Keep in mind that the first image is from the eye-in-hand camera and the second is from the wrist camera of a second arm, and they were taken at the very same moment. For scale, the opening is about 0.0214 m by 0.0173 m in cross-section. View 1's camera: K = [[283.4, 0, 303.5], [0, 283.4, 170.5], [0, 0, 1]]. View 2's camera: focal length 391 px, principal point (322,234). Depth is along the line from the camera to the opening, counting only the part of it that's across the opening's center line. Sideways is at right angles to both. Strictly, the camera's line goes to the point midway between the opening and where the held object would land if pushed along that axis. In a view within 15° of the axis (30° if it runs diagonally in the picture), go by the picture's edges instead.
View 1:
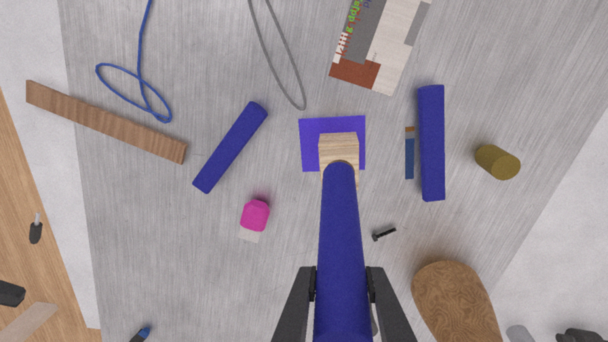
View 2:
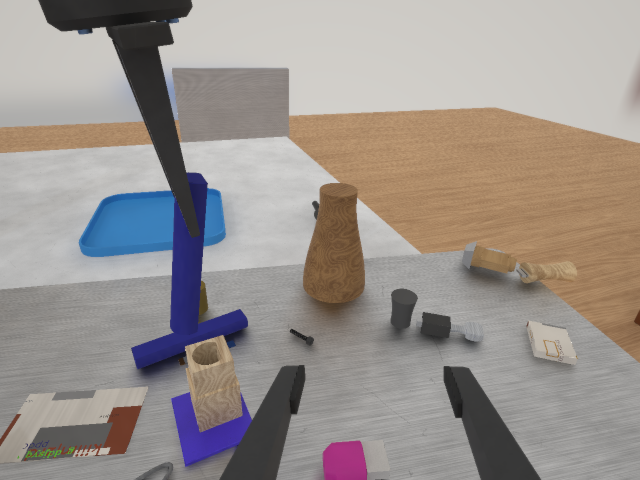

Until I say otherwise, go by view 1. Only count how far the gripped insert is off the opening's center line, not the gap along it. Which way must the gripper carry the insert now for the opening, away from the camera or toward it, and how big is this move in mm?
Away from the camera, 11 mm.
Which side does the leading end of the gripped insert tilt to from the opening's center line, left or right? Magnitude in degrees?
Right, 1 deg
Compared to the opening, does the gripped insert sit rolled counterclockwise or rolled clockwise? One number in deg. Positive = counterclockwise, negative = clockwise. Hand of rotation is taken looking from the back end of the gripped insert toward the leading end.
0
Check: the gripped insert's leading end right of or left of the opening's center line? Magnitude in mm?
Left, 1 mm
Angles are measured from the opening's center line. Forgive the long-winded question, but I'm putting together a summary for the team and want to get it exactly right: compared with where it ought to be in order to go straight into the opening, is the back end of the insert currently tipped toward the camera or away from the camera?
Away
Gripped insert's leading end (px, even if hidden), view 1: (338,175)
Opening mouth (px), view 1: (339,173)
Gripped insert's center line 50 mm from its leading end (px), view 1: (340,236)
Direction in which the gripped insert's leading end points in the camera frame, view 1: [0.09, -0.53, 0.84]
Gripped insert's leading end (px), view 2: (186,325)
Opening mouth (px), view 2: (208,353)
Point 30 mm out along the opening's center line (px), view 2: (203,317)
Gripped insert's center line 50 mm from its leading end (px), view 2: (189,255)
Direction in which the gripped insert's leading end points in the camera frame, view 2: [-0.18, 0.90, 0.39]
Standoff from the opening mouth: 28 mm
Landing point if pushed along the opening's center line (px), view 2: (191,359)
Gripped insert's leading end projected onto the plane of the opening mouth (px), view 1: (337,158)
